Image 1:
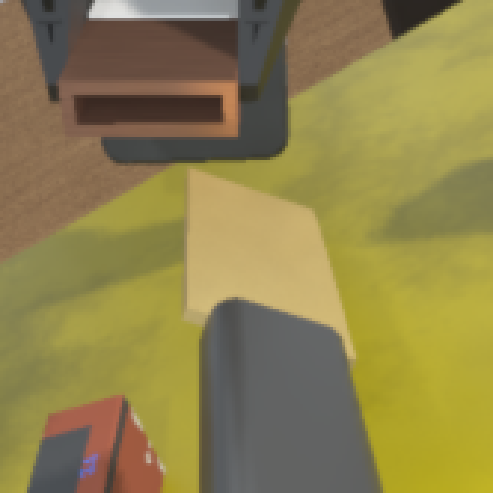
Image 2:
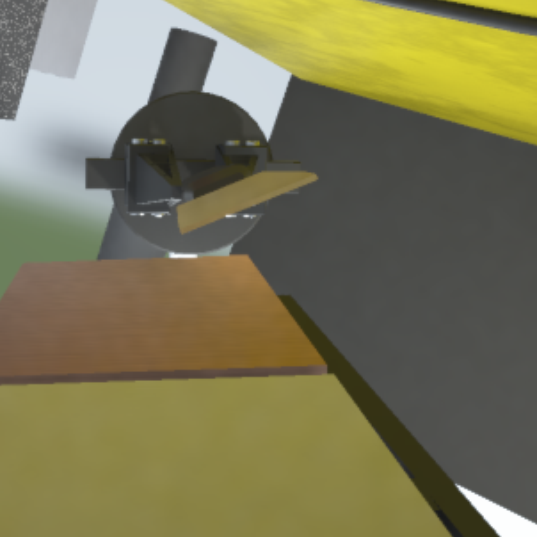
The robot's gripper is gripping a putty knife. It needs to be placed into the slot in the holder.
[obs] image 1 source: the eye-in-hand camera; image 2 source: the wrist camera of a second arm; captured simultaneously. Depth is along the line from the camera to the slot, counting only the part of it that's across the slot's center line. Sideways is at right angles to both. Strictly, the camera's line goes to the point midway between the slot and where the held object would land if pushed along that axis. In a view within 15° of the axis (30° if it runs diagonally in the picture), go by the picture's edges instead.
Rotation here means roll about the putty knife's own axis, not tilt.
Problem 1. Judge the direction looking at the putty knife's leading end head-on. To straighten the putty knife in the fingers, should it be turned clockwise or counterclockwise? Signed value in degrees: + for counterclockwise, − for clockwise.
-23

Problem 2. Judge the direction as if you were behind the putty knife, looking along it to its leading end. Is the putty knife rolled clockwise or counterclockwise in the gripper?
Clockwise
